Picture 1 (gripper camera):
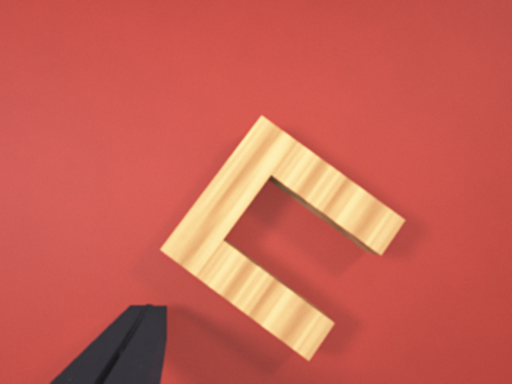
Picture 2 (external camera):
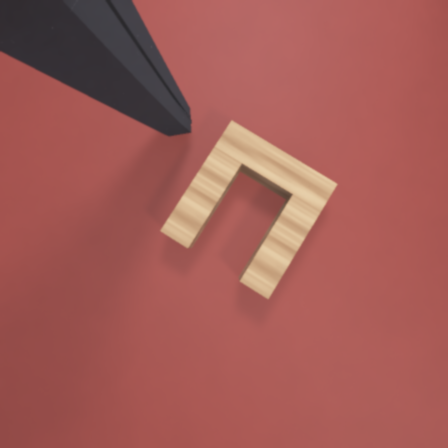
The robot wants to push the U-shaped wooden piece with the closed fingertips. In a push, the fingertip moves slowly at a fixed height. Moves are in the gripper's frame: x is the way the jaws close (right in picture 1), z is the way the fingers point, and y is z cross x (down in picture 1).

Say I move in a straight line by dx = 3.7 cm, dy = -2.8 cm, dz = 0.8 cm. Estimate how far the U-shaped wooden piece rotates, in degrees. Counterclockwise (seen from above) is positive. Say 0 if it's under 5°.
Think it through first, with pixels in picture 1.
The push goes from [149, 319] to [229, 259].
In picture 1, it goes mostly right.
The center of mass is at [272, 227].
The push's line passes through the center of mass.
Pushing right, through the center of mass, slides it with almost no turn.
Answer: 0
